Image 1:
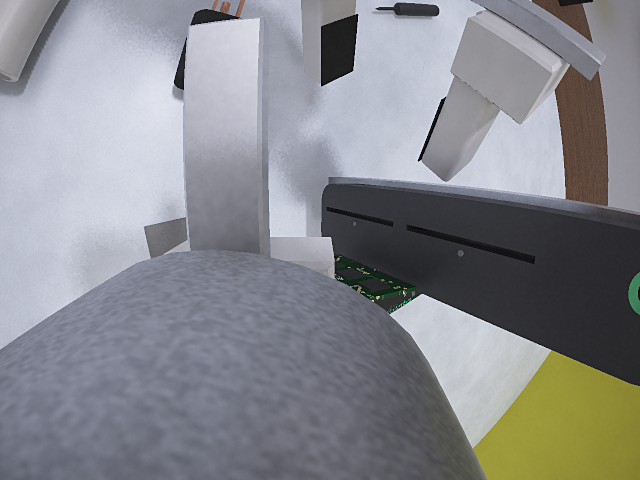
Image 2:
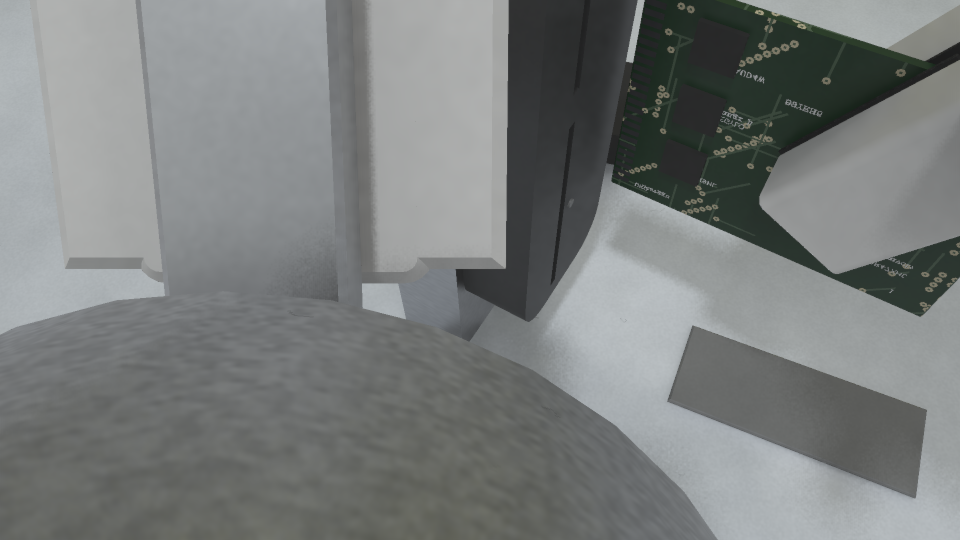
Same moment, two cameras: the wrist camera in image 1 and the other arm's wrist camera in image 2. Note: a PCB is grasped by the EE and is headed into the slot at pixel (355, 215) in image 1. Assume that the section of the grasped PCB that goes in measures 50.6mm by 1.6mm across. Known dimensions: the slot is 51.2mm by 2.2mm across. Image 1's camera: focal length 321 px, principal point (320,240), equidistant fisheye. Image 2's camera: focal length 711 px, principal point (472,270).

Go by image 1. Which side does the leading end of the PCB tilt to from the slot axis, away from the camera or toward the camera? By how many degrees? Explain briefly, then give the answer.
Leading end at (372,269)
10 mm back along its center line: (353,273)
If it were straight, that would be at (353,273)
The difference has a component of 0.3 px toward the camera
At about 1.4 px/mm, that's 0.3 / 1.4 = 0.2 mm
Its back end leans asin(0.2 / 10) = 1° that way, so its leading end points away from the camera
=> Away, 1°
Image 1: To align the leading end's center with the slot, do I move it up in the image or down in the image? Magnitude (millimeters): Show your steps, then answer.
Leading end at (372,269), slot at (355,215)
Gap along the axis ≈ 2.4 mm
Pushed straight in, it lands at (377,269)
Its miss has a component of 56.3 px down in the image
Scale that way ≈ 2.31 px/mm
Offset = 56.3 / 2.31 = 24.4 mm
=> Up, 24.4 mm
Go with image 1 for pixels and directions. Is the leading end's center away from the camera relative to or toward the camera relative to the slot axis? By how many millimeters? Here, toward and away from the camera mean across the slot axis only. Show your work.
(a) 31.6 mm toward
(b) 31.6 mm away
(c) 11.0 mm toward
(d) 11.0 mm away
Image 1: leading end at (372,269), slot at (355,215)
Image 2: leading end at (628,93), slot at (560,215)
Let g be the gap along the axis, d the offset away from image 1's camera, and s the offset downward in image 1
s ≈ 24.4 mm
In image 1 it looks -5.9 mm out along the axis: 0.82 g + 0.57 d - 0.06 s = -5.9
In image 2 it looks 1.7 mm out along the axis: 0.97 g + 0.22 d + 0.08 s = 1.7
Solving: g = 2.2 mm, d = -11.0 mm
=> c
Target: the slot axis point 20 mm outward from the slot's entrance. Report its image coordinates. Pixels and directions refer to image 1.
(315,218)
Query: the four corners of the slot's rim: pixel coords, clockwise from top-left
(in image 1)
(326,206), (393,221), (393,226), (326,210)
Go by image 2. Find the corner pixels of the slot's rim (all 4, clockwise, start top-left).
(575,121), (554,279), (550,286), (569,129)
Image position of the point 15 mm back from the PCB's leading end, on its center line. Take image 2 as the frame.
(701,121)
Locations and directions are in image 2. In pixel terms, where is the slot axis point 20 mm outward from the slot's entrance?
(653,257)
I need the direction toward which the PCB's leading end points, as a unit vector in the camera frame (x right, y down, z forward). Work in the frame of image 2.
[-0.84, -0.44, 0.33]
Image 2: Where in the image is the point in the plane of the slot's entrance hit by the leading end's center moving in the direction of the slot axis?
(617,88)
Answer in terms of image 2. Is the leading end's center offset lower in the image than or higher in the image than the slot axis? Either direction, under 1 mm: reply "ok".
Higher
